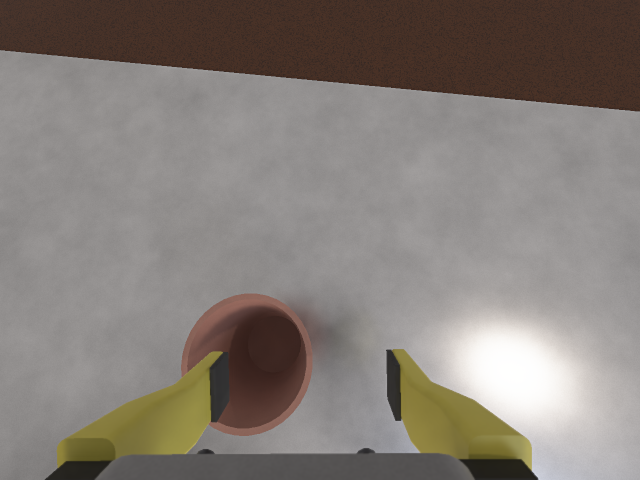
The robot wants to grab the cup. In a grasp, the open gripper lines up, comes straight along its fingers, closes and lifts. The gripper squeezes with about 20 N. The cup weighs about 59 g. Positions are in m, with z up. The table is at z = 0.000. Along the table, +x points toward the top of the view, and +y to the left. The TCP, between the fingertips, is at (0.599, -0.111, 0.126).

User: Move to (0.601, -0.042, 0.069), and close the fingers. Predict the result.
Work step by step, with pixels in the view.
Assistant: Open fingertips: (152, 349) and (257, 348)
Their height above the table: 0.069 m
Way in: clear.
The fingers overlap it by 0.021 m from their tips.
Width at the pads: 0.007 m
Once gripped, the pads press on it about 10° from head-on.
Weight: about 59 g
Center of mass: (264, 349)
The pads can hold that.
Answer: It's held firmly, and lifts cleanly.
